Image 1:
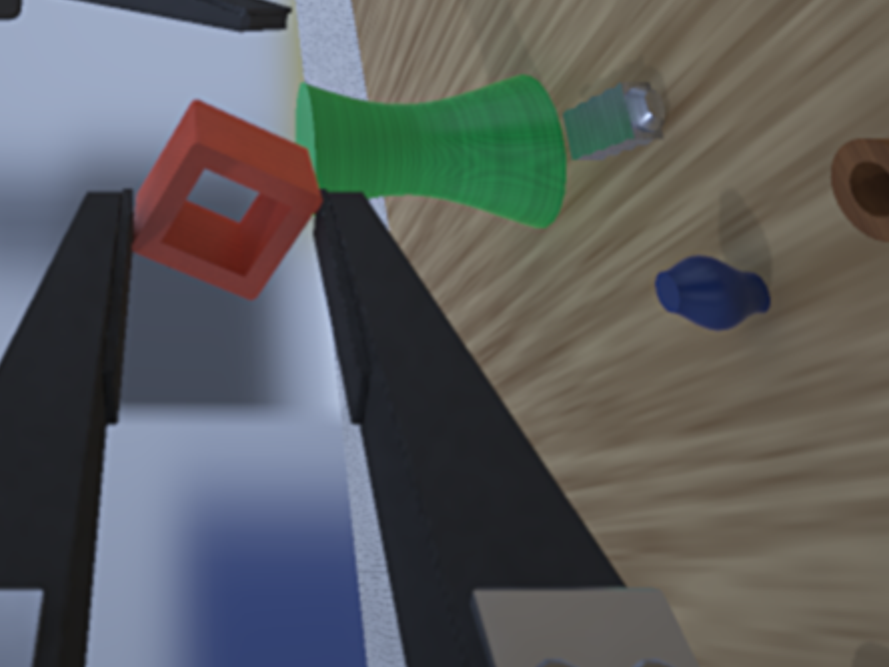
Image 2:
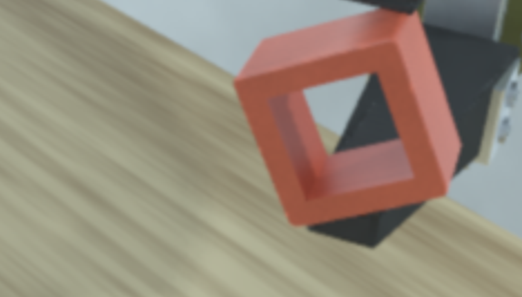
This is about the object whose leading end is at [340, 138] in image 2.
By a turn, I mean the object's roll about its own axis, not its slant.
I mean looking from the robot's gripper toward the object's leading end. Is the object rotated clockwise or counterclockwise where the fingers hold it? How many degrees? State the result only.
clockwise, 27°

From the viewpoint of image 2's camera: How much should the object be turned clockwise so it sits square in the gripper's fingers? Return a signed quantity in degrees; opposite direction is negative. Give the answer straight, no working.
27

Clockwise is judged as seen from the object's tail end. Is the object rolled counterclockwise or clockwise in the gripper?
clockwise
